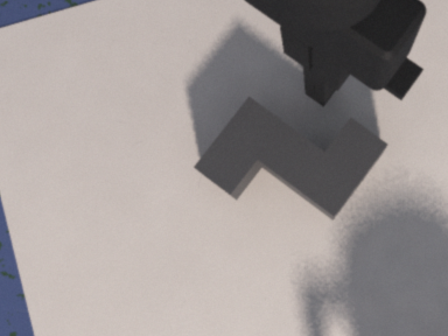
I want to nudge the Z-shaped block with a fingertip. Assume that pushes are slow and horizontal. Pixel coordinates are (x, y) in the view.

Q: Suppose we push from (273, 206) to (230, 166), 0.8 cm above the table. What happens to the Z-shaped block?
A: It slides, and turns clockwise by about 15° (seen from above).
